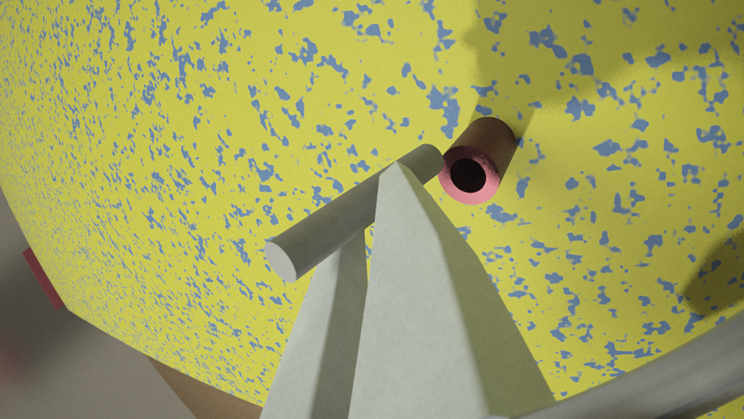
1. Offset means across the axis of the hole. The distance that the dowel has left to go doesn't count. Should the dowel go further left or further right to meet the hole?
right
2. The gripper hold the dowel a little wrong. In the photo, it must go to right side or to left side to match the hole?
Right side
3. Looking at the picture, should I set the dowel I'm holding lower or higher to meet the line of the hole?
lower
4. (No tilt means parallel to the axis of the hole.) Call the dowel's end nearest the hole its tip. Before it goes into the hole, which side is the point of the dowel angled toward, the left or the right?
It's angled toward the right.
